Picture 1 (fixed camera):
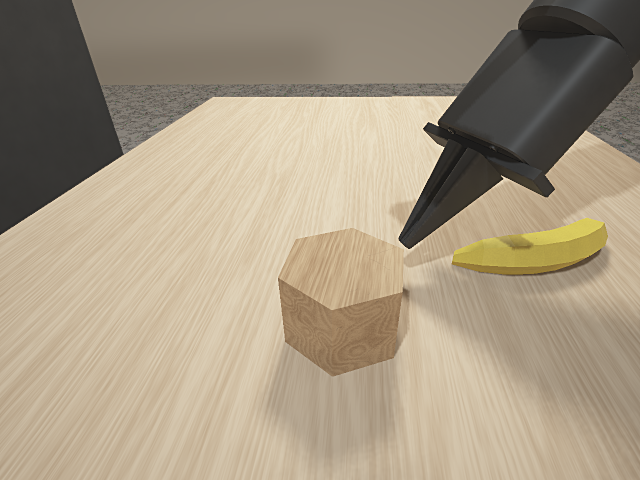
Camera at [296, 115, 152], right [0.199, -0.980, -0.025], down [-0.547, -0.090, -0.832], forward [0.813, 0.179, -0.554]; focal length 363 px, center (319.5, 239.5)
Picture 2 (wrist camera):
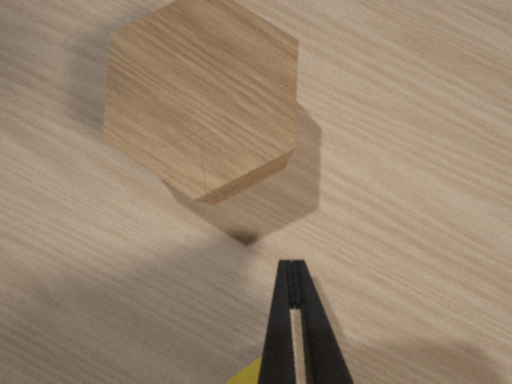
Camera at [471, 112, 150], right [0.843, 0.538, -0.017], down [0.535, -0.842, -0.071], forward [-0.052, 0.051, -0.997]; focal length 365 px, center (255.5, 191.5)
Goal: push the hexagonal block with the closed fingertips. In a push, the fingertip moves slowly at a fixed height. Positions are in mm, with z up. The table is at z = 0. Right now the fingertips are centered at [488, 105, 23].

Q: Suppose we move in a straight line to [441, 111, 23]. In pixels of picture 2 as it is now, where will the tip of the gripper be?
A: [186, 175]

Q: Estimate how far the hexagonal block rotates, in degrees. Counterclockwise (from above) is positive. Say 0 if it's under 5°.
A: -18
